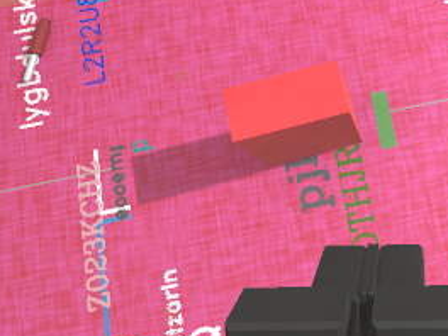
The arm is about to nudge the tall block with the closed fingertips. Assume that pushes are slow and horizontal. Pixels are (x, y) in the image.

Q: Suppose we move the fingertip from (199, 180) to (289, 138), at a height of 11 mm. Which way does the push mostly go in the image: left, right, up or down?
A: right

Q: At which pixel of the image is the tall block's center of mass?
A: (299, 118)

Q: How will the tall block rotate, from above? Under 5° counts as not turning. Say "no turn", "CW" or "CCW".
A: no turn
